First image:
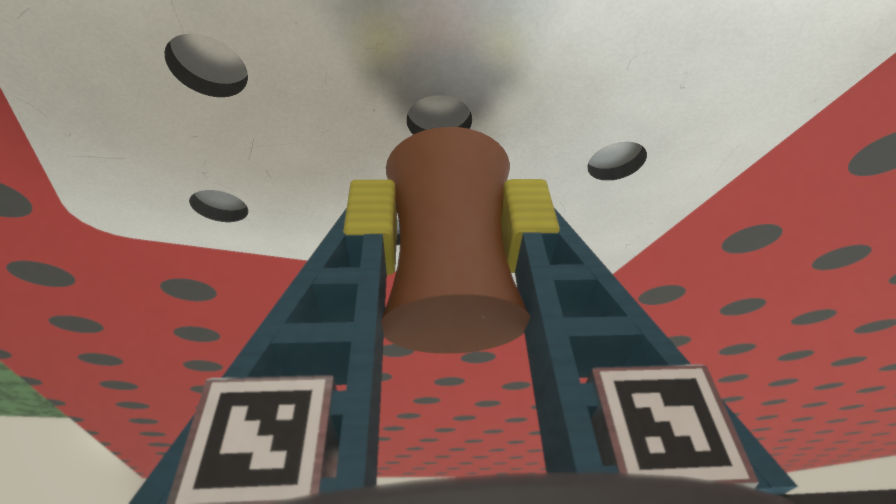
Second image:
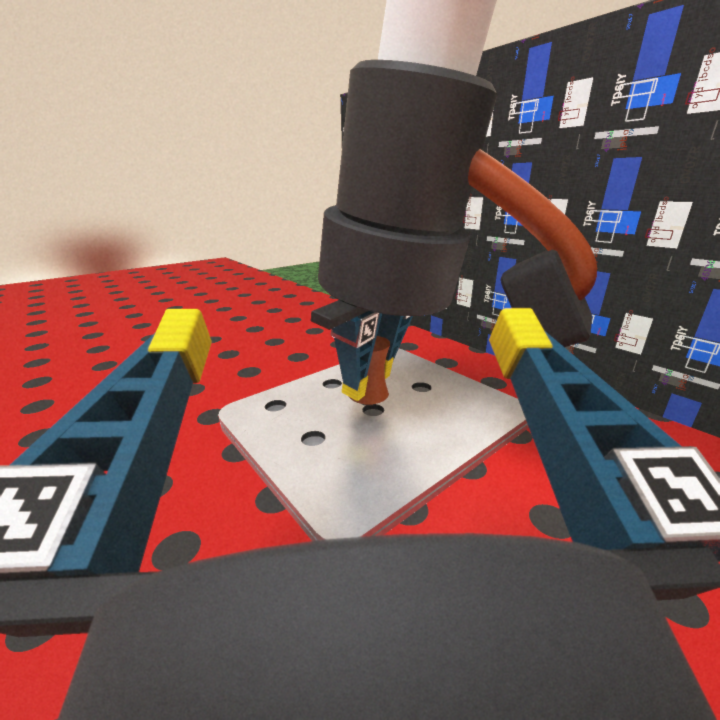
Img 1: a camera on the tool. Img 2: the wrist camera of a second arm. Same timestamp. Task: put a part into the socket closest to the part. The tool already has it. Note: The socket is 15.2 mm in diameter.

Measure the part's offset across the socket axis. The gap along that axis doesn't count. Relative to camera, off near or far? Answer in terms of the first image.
Far
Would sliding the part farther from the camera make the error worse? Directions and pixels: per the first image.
Yes
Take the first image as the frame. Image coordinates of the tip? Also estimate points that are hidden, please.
(447, 152)
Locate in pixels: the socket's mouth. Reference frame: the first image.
(439, 121)
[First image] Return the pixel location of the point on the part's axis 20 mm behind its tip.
(450, 225)
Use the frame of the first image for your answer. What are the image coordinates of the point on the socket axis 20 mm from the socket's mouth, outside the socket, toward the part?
(441, 189)
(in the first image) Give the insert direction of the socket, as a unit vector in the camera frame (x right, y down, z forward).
[-0.04, -0.85, 0.52]
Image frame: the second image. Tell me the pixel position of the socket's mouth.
(373, 409)
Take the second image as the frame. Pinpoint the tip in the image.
(368, 400)
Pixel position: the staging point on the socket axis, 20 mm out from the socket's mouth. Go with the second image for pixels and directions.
(373, 384)
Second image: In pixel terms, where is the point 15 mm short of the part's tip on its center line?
(368, 381)
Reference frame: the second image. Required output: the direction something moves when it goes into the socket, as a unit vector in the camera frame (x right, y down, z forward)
[0.01, 0.90, 0.43]
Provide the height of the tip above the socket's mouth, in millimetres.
7.1
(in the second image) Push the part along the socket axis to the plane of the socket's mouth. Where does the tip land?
(368, 409)
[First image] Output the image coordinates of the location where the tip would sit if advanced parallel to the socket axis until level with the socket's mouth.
(446, 130)
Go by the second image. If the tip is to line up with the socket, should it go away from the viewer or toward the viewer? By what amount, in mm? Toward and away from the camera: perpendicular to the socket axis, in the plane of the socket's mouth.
0.2 mm toward
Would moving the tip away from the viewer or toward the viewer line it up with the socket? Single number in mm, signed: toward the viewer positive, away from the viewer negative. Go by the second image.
0.2
